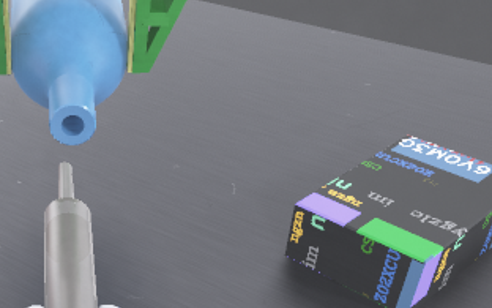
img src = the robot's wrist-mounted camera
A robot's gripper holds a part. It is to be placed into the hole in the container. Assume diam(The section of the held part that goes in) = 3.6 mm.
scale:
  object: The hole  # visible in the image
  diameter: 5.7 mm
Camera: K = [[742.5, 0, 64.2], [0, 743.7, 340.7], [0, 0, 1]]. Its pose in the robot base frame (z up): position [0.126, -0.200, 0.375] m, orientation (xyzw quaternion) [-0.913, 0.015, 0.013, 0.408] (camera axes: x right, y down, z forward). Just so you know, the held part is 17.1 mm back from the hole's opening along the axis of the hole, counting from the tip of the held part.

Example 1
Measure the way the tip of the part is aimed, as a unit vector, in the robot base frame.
[0.00, 0.99, 0.12]
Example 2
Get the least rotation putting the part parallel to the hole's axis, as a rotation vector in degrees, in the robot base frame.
[-2, 0, 0]
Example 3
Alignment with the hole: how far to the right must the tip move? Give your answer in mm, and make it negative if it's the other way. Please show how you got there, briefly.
Tip at [65, 167], hole at [72, 125]
Gap along the axis ≈ 17.1 mm
Pushed straight in, it lands at [63, 128]
Its miss has a component of 9.1 px to the left
Scale that way ≈ 4.04 px/mm
Offset = 9.1 / 4.04 = 2.3 mm
Final answer: 2.3
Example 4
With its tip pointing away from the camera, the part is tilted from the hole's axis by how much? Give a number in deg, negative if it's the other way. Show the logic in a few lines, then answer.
If it were straight, the part would be seen about 33° from end-on
It's seen about 36° from end-on
Its rear end leans 36 - 33 = 3° further from the camera, so its tip points nearer to the camera
Final answer: -3
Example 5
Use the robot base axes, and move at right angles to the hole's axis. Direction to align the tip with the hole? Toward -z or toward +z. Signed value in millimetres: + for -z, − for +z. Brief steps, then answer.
Move to the right ≈ 2.3 mm, along [1.00, 0.00, 0.01]
Move further from the camera ≈ -0.7 mm, along [0.01, 0.08, -1.00]
z: 2.3 × 0.01 + -0.7 × -1.0 = 0.7 mm
Final answer: -0.7
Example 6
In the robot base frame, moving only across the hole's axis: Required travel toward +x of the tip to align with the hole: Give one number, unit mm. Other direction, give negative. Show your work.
Move to the right ≈ 2.3 mm, along [1.00, 0.00, 0.01]
Move further from the camera ≈ -0.7 mm, along [0.01, 0.08, -1.00]
x: 2.3 × 1.0 + -0.7 × 0.01 = 2.3 mm
Final answer: 2.3
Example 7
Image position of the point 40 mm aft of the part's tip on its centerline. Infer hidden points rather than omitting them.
[70, 289]
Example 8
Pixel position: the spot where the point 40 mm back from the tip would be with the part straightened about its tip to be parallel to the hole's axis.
[69, 282]
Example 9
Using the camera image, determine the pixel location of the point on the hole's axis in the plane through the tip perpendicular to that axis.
[74, 164]
